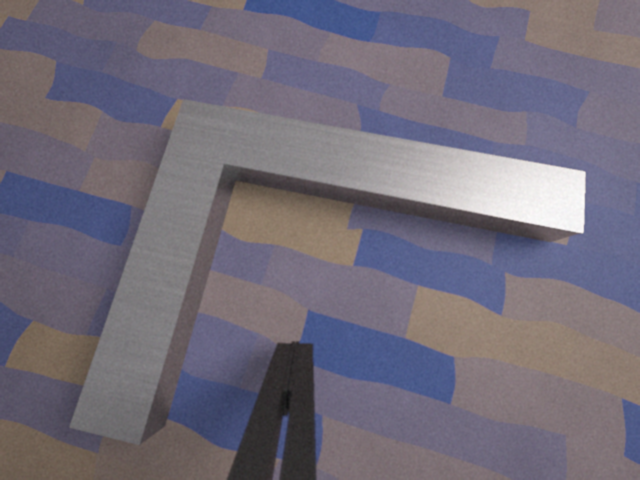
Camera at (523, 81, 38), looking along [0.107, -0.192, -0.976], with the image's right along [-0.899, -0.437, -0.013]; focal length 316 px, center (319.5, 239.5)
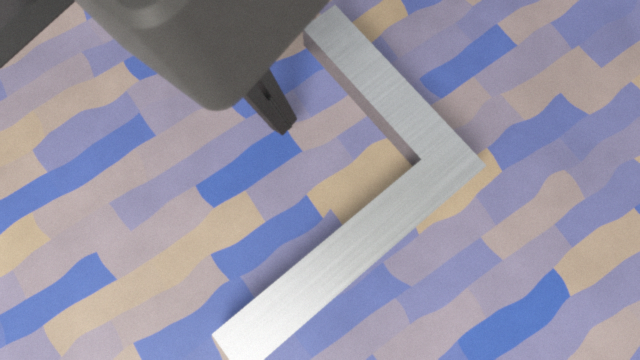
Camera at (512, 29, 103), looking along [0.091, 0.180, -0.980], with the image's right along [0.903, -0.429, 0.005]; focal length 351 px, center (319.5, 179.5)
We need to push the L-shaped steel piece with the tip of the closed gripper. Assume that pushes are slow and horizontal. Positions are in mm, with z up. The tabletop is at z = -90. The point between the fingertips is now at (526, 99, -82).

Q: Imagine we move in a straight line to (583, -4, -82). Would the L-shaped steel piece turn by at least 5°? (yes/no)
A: no
